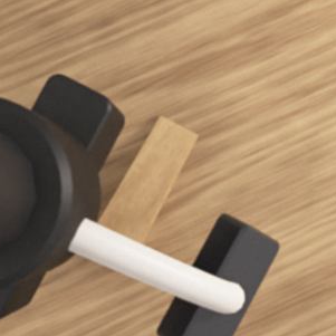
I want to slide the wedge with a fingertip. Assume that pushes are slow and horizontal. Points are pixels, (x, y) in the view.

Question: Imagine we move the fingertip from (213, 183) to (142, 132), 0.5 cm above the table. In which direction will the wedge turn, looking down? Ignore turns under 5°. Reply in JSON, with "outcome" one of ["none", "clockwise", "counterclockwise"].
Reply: {"outcome": "counterclockwise"}
